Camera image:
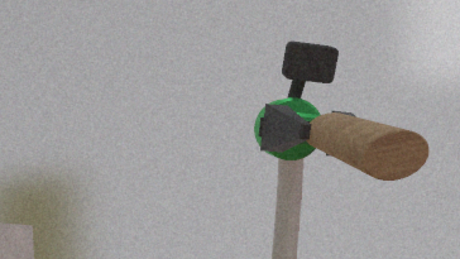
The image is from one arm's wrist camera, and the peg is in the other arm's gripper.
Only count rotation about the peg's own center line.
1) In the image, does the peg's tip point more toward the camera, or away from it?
toward
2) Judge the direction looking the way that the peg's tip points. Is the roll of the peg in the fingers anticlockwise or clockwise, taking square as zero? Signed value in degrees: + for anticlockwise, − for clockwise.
-19
